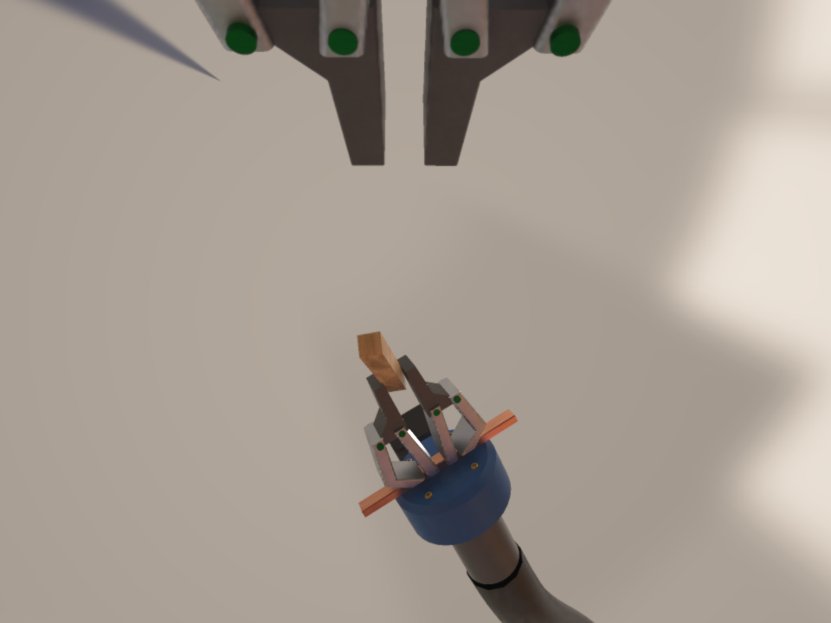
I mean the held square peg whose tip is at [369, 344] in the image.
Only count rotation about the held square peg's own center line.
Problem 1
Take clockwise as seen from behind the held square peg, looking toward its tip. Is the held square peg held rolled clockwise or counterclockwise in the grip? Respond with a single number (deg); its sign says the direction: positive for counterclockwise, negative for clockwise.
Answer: 23
